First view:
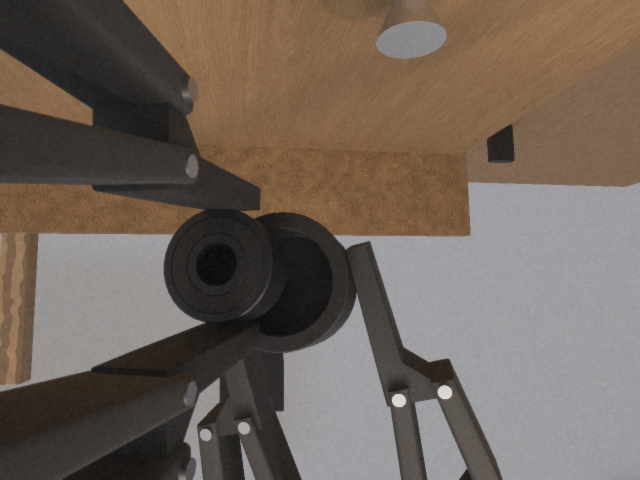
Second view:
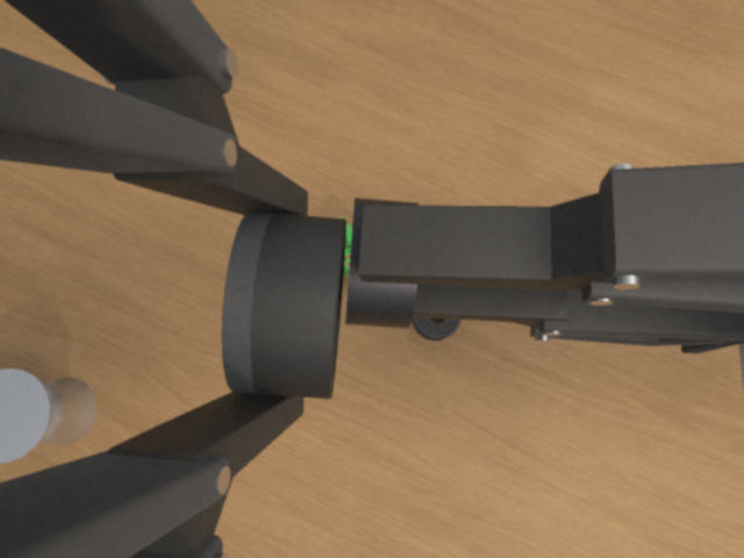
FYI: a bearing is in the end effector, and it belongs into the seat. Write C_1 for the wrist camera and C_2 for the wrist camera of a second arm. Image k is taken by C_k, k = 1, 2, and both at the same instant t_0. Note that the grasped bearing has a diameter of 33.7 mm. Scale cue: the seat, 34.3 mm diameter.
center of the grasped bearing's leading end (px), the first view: [237, 269]
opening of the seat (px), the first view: [278, 280]
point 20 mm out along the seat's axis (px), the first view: [259, 275]
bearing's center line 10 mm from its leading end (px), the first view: [225, 266]
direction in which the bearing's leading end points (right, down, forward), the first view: [0.20, 0.16, 0.97]
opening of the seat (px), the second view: [339, 308]
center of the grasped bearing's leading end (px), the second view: [349, 261]
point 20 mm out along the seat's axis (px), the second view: [417, 314]
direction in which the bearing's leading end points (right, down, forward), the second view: [-1.00, -0.07, -0.04]
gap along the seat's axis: 1.6 mm
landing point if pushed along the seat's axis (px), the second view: [343, 260]
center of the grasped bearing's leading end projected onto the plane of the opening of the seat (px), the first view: [239, 270]
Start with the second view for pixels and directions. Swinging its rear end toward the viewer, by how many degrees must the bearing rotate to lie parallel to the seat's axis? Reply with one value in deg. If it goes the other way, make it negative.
+1
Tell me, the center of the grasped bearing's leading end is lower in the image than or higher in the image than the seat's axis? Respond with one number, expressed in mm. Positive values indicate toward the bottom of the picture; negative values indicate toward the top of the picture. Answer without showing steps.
-12.5
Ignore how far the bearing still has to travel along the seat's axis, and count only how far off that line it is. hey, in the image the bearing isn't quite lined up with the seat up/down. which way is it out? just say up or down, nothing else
up
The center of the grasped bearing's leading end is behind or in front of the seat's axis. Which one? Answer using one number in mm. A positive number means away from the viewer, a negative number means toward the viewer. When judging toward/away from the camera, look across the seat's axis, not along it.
+6.1
